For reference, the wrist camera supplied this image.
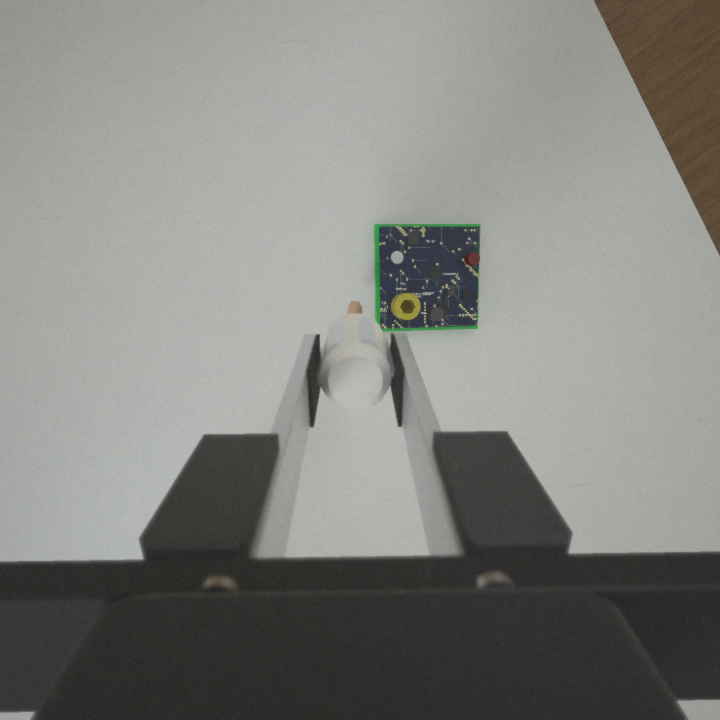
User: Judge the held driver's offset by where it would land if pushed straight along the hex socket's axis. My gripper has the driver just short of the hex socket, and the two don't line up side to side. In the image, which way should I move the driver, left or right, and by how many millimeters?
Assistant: Right, 29 mm
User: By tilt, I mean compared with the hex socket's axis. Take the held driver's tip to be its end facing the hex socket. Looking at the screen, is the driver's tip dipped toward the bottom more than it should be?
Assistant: No
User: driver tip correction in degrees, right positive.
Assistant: -5.9
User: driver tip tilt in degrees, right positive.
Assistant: 5.9
